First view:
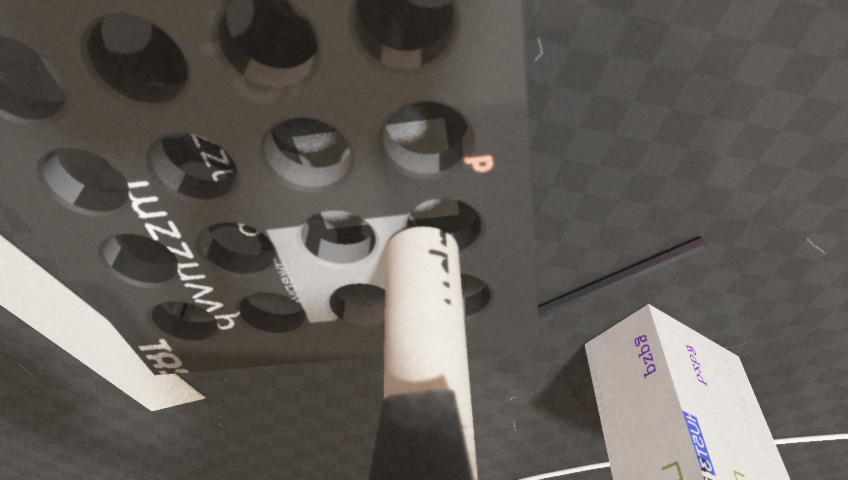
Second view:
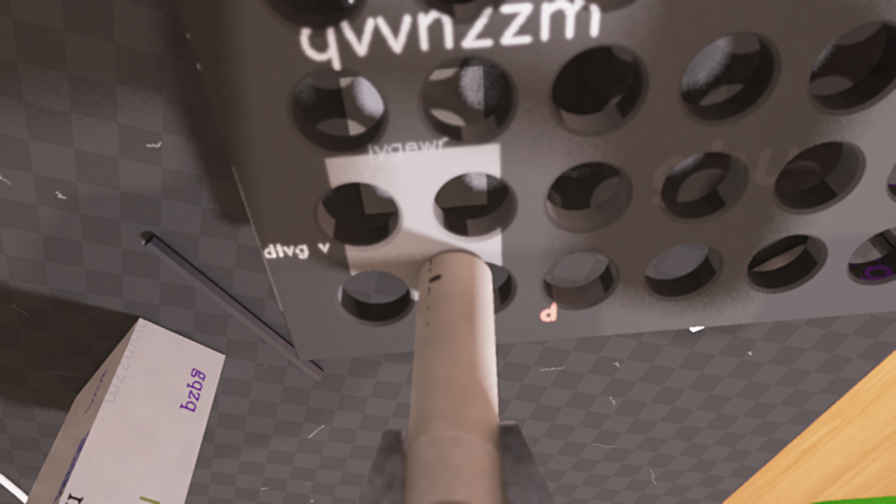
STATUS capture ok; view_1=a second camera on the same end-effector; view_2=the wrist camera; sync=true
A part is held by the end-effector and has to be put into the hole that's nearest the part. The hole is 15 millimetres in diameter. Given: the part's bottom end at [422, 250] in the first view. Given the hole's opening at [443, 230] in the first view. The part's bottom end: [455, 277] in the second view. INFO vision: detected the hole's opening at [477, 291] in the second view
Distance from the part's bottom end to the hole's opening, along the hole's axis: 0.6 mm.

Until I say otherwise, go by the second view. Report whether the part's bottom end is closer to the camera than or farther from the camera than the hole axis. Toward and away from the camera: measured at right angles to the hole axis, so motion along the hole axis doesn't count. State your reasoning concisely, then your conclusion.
The second view: tip at [455, 277], hole at [477, 291]
The first view: tip at [422, 250], hole at [443, 230]
Let g be the gap along the axis, d the offset away from the second view's camera, and s the offset to the right in the second view
s ≈ -4.1 mm
In the second view it looks -3.2 mm out along the axis: 0.7 g + 0.71 d + 0.02 s = -3.2
In the first view it looks -4.4 mm across the axis (right is positive): 0.99 d - 0.15 s = -4.4
Solving: g = 0.7 mm, d = -5.1 mm
=> closer
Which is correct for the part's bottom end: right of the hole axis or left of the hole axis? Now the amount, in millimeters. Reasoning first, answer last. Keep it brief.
Tip at [455, 277], hole at [477, 291]
Gap along the axis ≈ 0.6 mm
Pushed straight in, it lands at [455, 275]
Its miss has a component of 20.3 px left
Scale that way ≈ 4.93 px/mm
Offset = 20.3 / 4.93 = 4.1 mm
=> 4.1 mm left
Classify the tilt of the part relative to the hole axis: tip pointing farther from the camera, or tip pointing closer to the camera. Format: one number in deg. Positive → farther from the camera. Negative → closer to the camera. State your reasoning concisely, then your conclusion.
If it were straight, the part would be seen about 43° from end-on
It's seen about 45° from end-on
Its back end leans 45 - 43 = 2° farther from the camera, so its tip points closer to the camera
=> -2
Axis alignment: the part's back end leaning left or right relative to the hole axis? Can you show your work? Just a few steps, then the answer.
Tip at [455, 277]
30 mm back along its center line: [454, 406]
If it were straight, that would be at [466, 402]
The difference has a component of 12.9 px left
At about 6.1 px/mm, that's 12.9 / 6.1 = 2.1 mm
Its back end leans asin(2.1 / 30) = 4° that way, so its tip points right
=> left
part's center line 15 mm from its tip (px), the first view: [424, 312]
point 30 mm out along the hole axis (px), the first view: [445, 359]
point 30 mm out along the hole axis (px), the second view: [492, 414]
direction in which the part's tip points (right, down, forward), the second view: [0.02, -0.68, 0.74]
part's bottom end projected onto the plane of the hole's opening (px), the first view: [422, 247]
